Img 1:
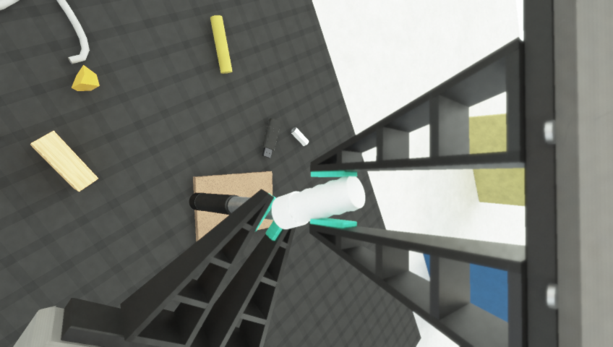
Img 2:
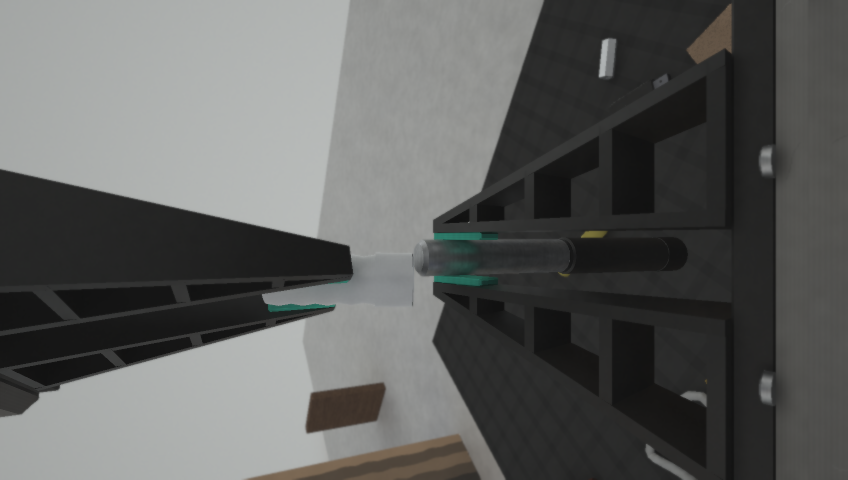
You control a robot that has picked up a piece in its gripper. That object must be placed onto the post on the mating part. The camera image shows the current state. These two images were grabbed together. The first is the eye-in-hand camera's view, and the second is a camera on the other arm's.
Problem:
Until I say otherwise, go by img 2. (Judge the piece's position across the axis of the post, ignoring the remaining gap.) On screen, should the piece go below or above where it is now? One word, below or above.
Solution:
above

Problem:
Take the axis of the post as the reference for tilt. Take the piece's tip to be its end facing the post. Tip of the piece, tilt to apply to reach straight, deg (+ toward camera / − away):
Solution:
-17.8°

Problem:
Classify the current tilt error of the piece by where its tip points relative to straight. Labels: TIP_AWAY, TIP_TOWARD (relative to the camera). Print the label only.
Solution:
TIP_TOWARD

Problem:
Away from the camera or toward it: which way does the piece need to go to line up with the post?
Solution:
away

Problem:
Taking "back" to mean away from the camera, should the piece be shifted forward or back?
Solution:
back

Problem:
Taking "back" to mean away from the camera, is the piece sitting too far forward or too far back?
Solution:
too far forward

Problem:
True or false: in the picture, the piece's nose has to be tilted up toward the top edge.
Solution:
True

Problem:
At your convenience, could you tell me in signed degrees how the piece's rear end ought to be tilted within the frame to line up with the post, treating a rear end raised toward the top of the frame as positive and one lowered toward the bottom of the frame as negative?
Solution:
-1.7°
